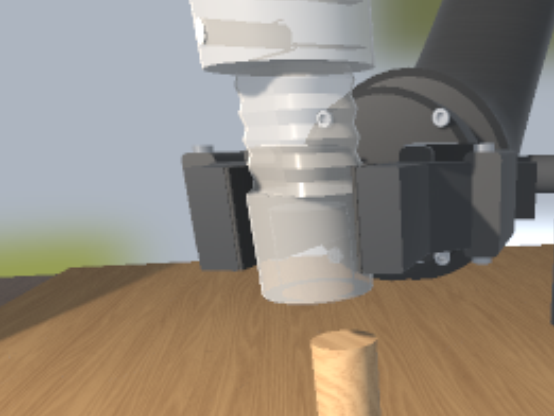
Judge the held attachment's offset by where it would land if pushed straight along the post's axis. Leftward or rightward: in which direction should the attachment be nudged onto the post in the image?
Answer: Rightward
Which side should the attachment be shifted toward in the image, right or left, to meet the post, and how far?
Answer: Right, 4.3 mm
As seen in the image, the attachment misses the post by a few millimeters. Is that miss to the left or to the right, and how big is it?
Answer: To the left, 4.3 mm
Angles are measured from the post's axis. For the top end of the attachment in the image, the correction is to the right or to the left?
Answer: right
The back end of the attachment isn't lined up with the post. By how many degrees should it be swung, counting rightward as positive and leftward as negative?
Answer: +2°
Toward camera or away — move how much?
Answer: 4.0 mm away from the camera.
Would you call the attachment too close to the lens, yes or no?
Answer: Yes
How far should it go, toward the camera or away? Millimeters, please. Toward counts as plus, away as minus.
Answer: -4.0 mm
